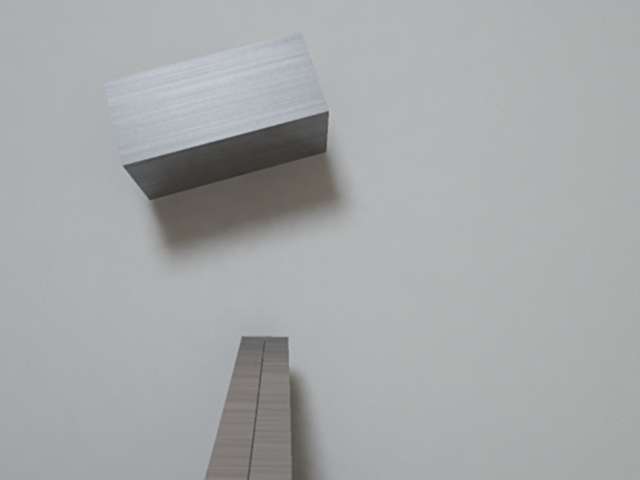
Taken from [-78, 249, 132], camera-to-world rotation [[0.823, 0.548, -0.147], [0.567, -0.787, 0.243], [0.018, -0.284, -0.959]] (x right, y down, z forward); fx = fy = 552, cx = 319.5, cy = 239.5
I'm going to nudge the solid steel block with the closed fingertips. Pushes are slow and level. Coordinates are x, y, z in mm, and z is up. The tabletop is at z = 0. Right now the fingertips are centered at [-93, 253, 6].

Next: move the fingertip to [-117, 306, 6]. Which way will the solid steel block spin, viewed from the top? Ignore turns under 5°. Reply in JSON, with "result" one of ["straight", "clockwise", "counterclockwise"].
{"result": "counterclockwise"}
